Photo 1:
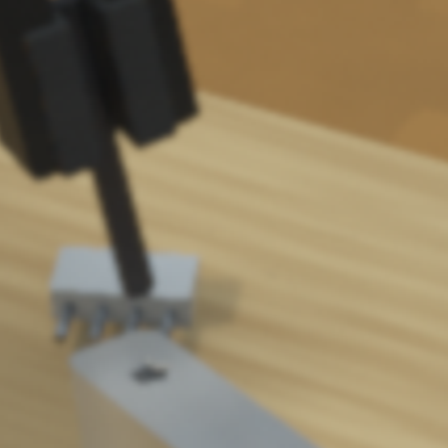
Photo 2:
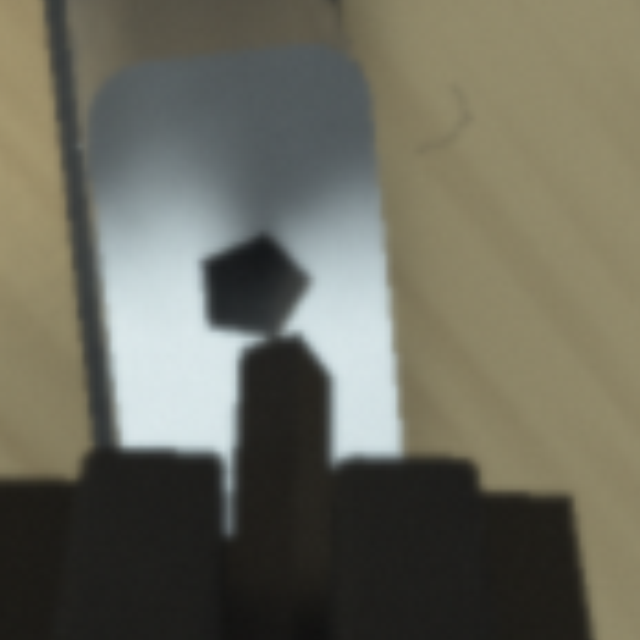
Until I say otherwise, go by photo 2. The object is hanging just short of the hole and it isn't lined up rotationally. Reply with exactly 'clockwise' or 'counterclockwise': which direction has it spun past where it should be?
clockwise
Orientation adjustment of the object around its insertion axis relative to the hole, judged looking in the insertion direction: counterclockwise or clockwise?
counterclockwise
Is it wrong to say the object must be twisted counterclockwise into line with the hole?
No
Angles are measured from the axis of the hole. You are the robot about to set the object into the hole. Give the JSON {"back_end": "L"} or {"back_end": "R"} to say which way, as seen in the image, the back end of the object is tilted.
{"back_end": "L"}
